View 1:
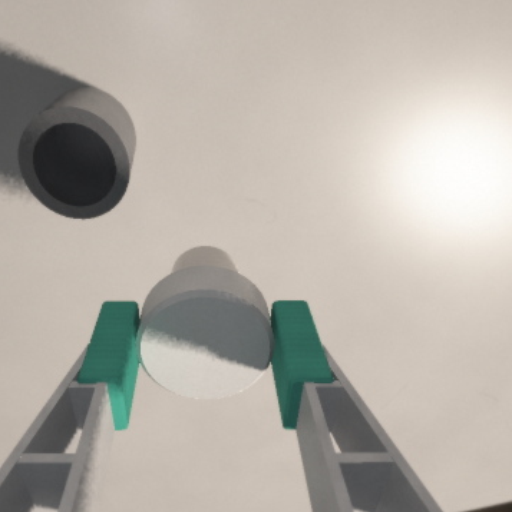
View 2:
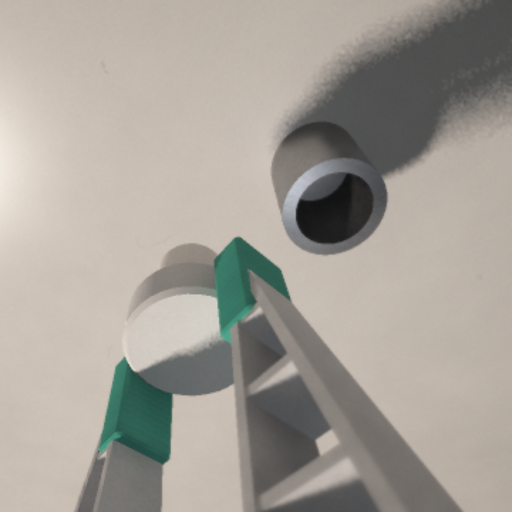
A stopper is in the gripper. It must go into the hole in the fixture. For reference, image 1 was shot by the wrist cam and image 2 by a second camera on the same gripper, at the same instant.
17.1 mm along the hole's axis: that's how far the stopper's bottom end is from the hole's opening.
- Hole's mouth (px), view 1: [75, 166]
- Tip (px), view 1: [205, 277]
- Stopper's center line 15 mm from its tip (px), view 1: [205, 310]
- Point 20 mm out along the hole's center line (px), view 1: [59, 193]
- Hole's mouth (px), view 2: [334, 210]
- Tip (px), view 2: [191, 274]
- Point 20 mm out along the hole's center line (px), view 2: [351, 248]
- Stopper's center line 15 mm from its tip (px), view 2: [191, 307]
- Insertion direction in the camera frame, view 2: [0.04, -0.65, 0.76]
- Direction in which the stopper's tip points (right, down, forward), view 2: [0.00, -0.60, 0.80]
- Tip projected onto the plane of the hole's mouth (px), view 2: [193, 241]
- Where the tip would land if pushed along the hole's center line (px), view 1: [200, 247]

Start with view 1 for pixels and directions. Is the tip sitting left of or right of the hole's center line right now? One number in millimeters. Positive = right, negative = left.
34

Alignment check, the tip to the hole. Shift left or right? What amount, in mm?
34 mm left

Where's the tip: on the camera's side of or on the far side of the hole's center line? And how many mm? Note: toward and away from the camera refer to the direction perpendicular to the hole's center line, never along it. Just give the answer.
16 mm to the far side

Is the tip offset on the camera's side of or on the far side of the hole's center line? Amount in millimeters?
16 mm to the far side

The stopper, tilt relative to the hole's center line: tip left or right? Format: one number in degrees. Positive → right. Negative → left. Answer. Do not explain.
4

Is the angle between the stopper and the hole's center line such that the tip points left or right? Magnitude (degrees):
4 degrees right

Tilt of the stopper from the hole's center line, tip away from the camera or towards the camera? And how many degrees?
1 degree towards
